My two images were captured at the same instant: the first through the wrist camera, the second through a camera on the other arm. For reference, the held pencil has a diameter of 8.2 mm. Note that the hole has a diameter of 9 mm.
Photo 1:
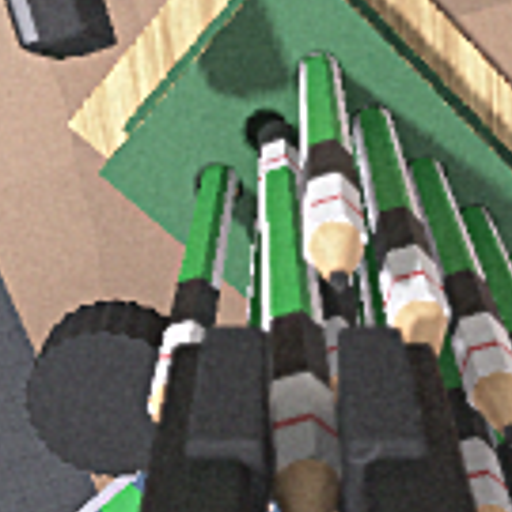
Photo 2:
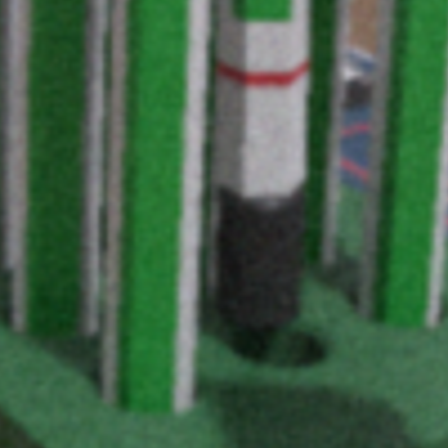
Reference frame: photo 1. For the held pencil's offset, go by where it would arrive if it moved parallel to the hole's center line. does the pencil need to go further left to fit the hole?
yes

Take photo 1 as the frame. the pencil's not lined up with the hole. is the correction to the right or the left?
to the left

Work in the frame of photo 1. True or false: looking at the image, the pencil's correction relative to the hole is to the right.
False

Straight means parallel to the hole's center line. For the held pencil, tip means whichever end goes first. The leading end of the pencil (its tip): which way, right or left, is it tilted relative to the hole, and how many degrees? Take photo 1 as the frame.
Left, 2°

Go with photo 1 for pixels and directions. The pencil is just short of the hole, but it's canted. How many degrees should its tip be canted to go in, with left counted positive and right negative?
-2°

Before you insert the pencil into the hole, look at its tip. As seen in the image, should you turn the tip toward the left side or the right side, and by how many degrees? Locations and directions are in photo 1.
The right side, 2 degrees
